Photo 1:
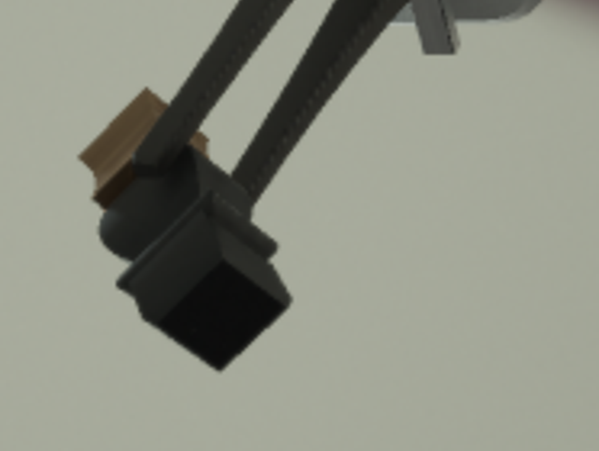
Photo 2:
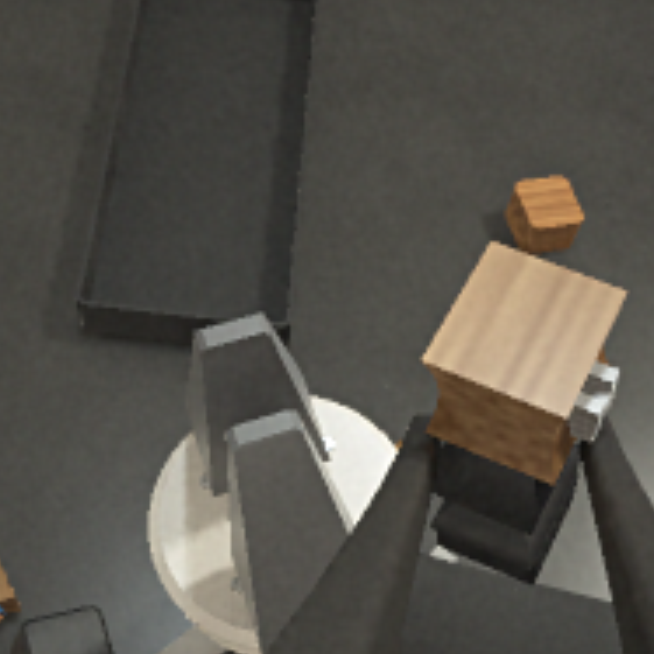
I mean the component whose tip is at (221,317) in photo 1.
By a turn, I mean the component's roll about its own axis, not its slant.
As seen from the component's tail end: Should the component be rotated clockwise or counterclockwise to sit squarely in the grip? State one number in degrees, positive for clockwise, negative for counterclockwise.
-24

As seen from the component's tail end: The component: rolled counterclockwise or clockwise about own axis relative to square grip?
clockwise

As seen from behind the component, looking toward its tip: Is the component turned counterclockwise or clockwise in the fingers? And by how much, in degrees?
24 degrees clockwise
